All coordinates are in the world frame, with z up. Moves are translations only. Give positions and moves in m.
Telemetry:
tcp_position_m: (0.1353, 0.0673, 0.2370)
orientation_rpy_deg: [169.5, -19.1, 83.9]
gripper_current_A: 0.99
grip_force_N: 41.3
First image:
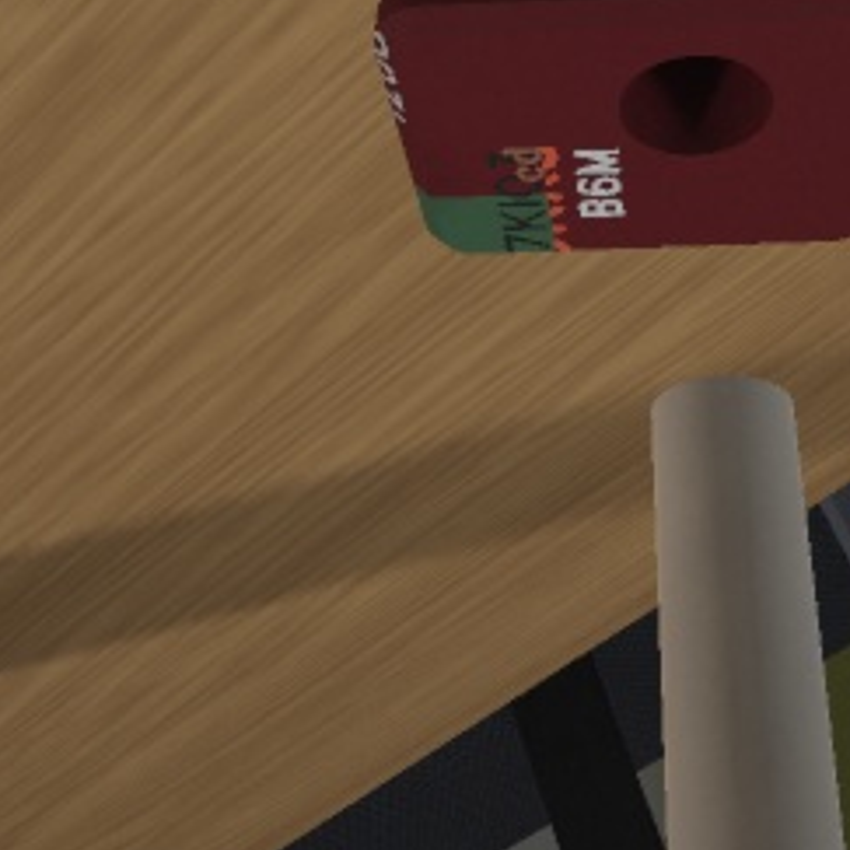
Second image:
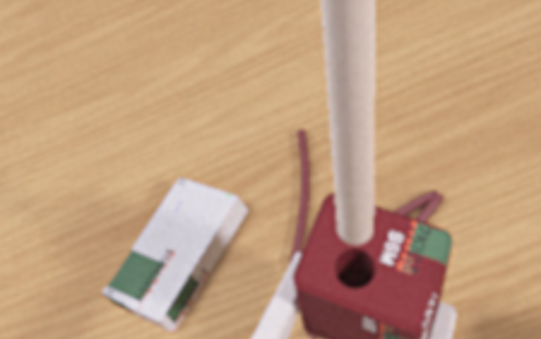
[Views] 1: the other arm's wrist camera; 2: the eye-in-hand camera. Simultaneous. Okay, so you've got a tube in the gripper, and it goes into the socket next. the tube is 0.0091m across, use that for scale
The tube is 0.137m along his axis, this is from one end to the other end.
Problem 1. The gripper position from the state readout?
(0.1353, 0.0673, 0.2370)
